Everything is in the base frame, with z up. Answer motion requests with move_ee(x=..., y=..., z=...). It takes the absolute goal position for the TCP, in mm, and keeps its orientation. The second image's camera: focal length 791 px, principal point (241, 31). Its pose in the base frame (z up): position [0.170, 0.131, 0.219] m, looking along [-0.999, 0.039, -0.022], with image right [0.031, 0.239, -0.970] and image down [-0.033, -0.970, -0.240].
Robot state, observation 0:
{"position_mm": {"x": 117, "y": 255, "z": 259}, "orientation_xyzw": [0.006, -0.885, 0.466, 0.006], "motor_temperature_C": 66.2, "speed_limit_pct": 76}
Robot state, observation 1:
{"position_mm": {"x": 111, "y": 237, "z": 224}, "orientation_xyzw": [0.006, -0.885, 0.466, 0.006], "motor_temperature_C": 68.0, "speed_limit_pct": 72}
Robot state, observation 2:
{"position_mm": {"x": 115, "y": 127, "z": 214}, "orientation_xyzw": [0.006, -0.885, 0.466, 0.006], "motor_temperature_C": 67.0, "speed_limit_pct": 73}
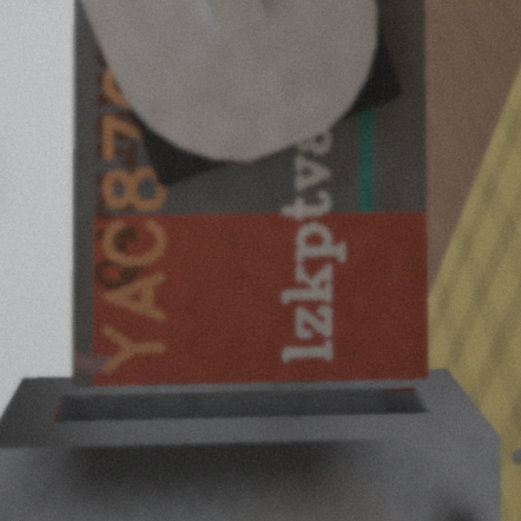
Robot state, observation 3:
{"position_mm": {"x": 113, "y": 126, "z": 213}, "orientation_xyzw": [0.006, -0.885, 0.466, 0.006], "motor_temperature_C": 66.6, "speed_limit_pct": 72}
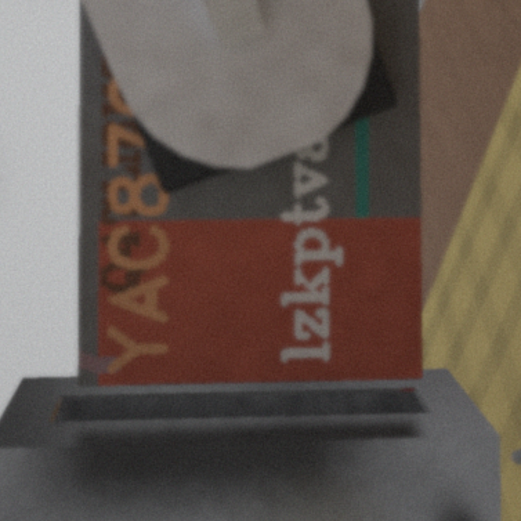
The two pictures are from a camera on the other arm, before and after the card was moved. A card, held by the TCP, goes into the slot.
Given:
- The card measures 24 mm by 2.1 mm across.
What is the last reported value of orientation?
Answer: [0.006, -0.885, 0.466, 0.006]
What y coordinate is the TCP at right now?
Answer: 126
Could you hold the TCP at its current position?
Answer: move_ee(x=113, y=126, z=213)
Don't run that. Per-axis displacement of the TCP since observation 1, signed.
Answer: {"x": 2, "y": -111, "z": -11}
